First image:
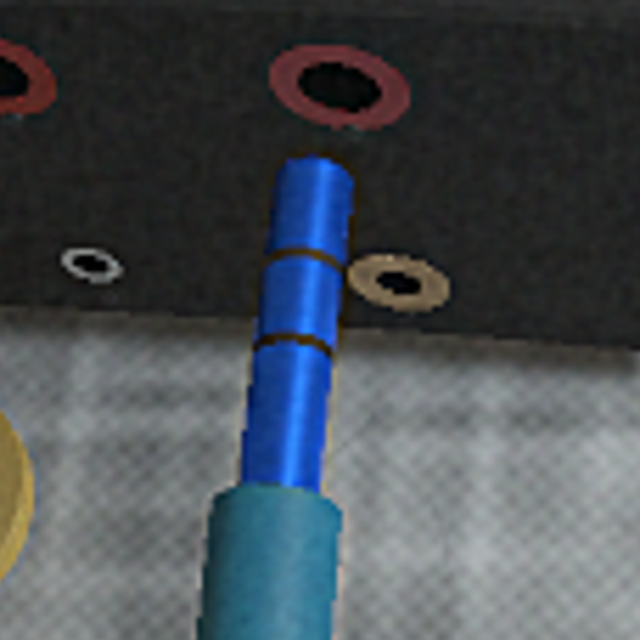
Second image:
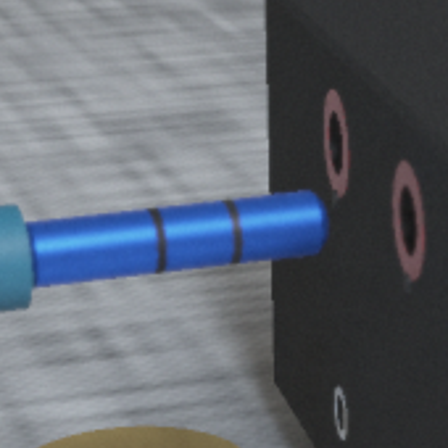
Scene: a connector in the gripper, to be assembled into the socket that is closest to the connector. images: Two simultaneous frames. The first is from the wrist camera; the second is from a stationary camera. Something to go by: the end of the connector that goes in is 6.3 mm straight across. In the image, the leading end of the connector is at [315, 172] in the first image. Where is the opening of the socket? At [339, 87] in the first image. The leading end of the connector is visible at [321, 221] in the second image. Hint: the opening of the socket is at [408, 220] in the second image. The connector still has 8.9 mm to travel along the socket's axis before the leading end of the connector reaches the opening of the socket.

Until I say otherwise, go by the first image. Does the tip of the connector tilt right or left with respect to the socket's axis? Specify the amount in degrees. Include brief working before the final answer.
Tip at [315, 172]
30 mm back along its center line: [276, 512]
If it were straight, that would be at [235, 510]
The difference has a component of 40.2 px right
At about 13.25 px/mm, that's 40.2 / 13.25 = 3.0 mm
Its back end leans asin(3.0 / 30) = 6° that way, so its tip points left
Answer: left, 6°
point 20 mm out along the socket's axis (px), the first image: [287, 294]
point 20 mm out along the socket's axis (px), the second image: [209, 237]
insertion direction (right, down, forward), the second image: [0.97, -0.08, 0.25]
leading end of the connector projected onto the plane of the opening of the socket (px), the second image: [408, 214]
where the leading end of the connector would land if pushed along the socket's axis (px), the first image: [338, 82]

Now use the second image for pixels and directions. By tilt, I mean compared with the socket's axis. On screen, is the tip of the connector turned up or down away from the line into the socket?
up

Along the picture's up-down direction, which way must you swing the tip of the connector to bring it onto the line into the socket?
Downward

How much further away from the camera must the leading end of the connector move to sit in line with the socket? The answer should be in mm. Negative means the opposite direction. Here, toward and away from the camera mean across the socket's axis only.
0.2

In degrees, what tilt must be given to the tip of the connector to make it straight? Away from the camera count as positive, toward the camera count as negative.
-6°

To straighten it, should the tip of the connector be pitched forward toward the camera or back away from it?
The tip should be pitched forward toward the camera.
